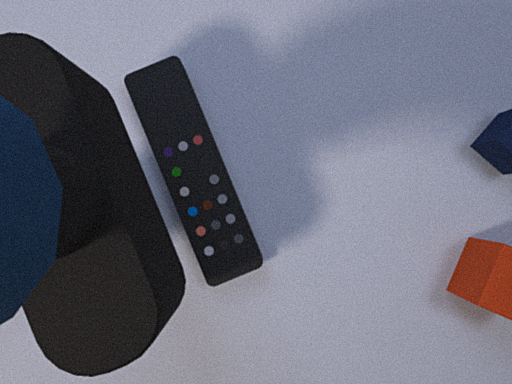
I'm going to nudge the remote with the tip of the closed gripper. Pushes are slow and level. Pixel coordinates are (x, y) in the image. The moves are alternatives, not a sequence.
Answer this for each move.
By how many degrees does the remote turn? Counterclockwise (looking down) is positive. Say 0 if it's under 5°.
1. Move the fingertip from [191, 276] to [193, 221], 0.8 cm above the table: 7
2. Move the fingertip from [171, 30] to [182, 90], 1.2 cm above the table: 0
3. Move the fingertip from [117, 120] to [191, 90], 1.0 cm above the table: -26
